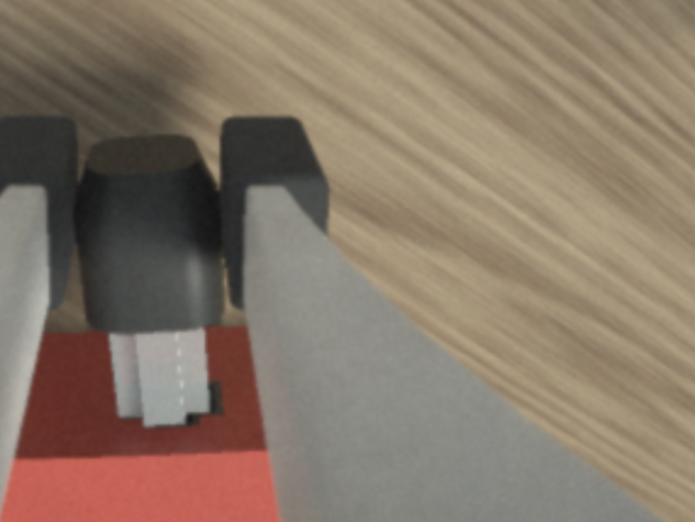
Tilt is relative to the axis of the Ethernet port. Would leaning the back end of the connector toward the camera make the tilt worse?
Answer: Yes
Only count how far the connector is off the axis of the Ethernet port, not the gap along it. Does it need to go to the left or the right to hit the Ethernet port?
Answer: right
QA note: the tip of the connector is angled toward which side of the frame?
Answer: Right
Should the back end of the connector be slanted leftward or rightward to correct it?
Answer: It should be slanted rightward.
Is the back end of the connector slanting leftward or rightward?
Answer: It slants leftward.
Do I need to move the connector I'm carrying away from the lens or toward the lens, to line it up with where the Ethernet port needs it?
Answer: I need to move it away from the lens.
